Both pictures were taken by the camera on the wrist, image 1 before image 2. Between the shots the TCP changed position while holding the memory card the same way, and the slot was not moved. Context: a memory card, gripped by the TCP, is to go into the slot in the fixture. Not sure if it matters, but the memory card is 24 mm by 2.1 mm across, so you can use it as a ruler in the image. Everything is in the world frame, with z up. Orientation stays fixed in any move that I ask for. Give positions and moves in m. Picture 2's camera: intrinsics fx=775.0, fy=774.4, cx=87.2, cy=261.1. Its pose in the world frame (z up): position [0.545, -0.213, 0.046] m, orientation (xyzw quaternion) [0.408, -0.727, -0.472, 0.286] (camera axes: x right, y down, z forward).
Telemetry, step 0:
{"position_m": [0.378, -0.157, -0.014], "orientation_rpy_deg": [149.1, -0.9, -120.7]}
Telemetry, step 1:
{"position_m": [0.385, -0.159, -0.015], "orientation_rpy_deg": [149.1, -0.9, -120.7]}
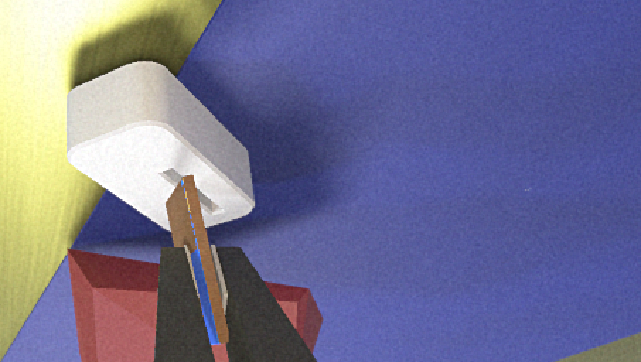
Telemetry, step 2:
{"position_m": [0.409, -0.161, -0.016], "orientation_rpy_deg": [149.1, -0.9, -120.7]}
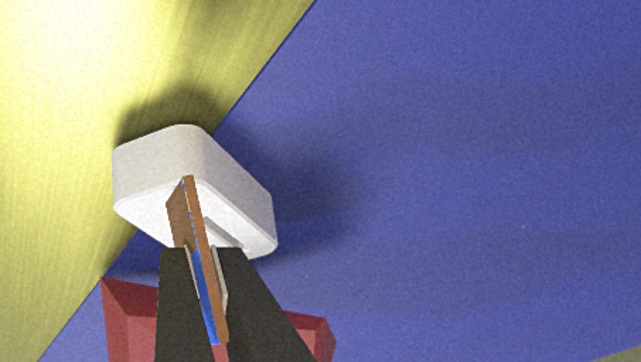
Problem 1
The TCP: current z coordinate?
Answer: -0.016 m
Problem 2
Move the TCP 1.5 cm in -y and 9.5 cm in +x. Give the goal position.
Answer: [0.504, -0.176, -0.016]
